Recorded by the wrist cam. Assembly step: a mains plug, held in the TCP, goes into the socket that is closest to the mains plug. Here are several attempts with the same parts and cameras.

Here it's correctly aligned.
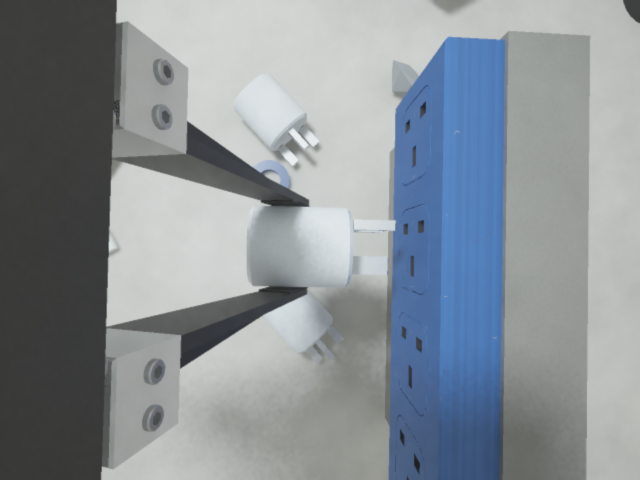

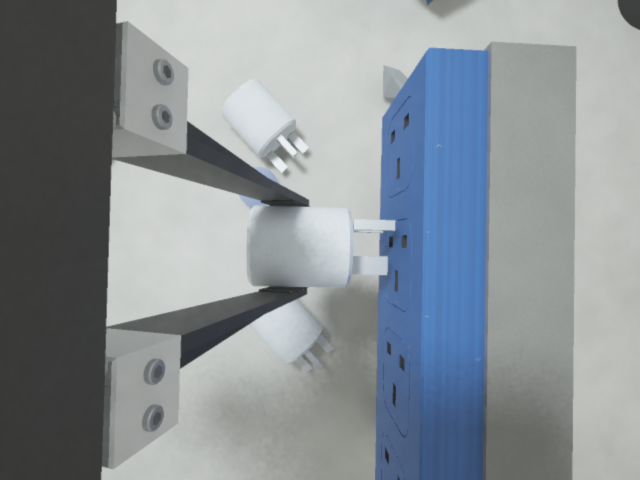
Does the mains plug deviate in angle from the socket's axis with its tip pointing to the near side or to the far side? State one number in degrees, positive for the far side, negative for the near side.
0

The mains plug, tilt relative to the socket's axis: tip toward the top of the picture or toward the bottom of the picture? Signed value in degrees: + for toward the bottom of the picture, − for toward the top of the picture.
0

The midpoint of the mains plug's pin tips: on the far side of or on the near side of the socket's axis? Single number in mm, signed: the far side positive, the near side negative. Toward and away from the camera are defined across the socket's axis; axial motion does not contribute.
4
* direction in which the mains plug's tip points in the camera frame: [1.00, 0.02, 0.06]

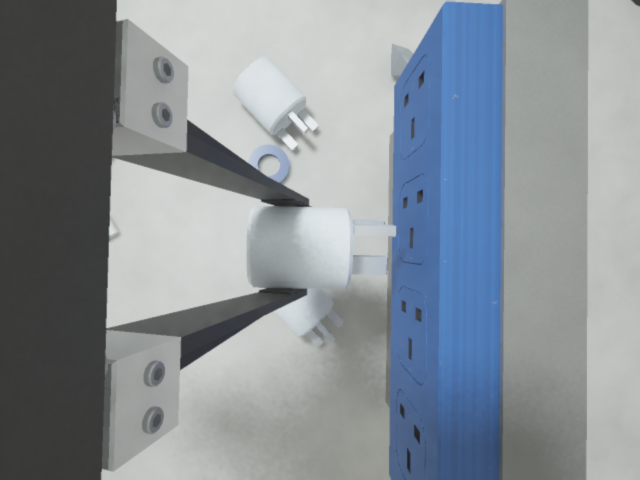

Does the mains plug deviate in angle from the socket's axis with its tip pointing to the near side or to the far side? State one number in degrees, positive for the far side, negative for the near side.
0

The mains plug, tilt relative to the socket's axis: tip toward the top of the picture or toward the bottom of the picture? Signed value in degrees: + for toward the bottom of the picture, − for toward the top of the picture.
0
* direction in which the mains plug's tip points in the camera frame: [1.00, 0.02, 0.06]

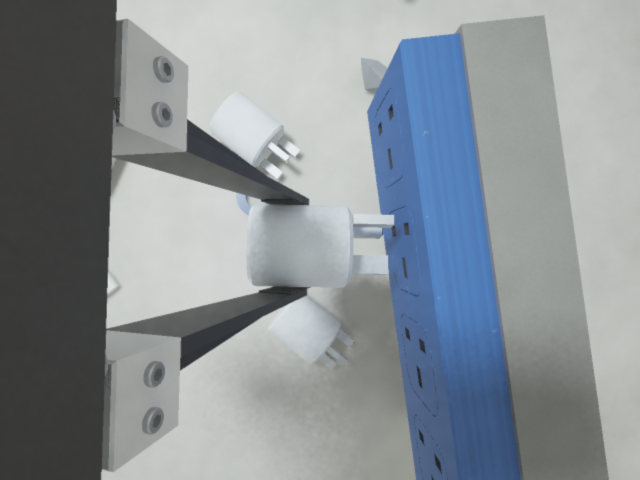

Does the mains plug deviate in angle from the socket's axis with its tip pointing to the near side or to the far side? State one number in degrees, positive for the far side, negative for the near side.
1

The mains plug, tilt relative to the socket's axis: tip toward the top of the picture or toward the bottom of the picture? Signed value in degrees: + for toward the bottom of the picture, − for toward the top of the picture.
9

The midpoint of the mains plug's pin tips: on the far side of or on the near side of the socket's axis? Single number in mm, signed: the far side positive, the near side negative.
0
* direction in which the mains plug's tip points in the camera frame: [1.00, 0.02, 0.06]

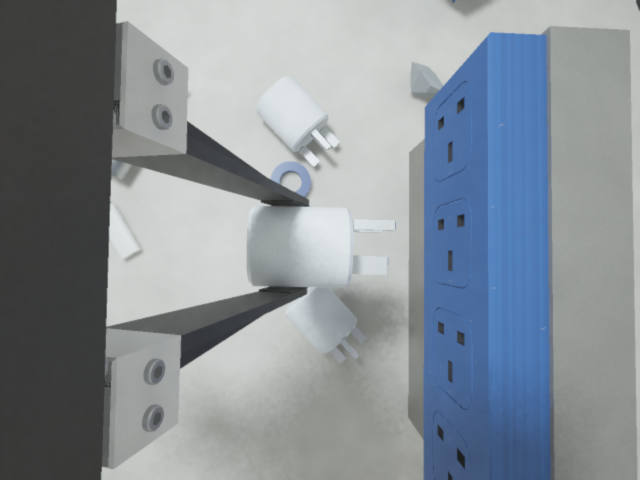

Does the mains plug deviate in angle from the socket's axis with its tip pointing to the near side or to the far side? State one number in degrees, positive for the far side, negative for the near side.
0

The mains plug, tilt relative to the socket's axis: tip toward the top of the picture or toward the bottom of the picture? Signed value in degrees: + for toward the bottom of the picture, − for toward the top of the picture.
0

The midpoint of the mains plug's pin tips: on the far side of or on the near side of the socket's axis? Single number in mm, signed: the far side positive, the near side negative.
0
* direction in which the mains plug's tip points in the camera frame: [1.00, 0.02, 0.06]

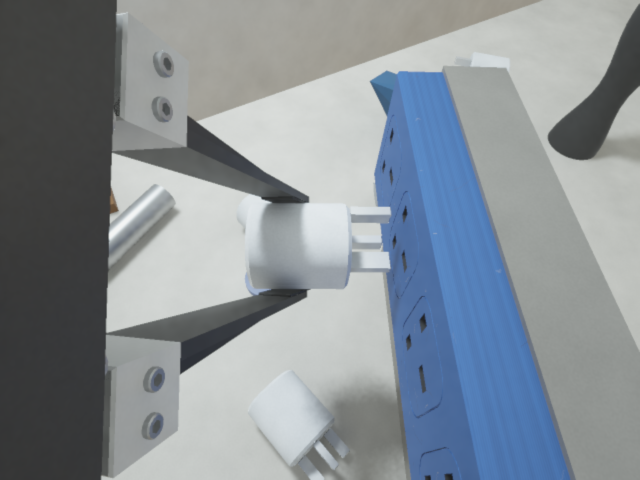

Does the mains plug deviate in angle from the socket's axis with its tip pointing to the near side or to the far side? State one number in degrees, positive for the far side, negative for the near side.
0

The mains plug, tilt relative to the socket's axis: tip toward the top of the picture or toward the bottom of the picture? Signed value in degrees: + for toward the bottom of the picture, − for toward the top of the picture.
0

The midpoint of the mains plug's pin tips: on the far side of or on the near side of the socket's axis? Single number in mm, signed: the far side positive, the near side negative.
0
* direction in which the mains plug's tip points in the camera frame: [1.00, 0.01, 0.04]

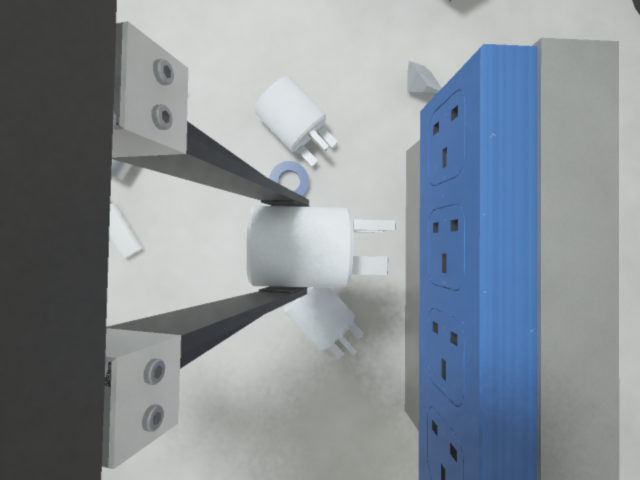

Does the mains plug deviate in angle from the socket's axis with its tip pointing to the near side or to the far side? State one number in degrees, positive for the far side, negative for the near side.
0

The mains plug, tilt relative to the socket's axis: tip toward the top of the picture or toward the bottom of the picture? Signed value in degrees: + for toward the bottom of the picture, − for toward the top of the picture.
1

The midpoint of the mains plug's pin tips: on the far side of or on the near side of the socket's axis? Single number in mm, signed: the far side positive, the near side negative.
-6
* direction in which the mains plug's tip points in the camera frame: [1.00, 0.02, 0.06]

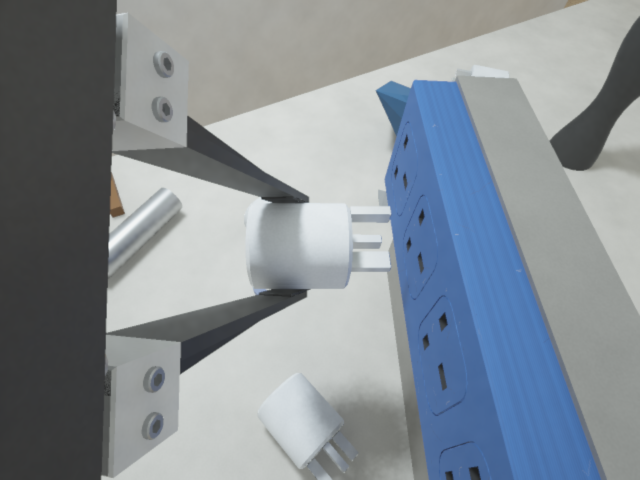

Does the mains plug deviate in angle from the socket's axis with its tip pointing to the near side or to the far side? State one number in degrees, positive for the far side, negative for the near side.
-1

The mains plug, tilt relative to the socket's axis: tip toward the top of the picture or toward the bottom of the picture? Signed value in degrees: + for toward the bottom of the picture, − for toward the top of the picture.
-1

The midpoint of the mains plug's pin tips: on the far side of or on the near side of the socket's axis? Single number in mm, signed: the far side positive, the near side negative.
-4
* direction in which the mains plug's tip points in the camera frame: [1.00, 0.00, 0.05]
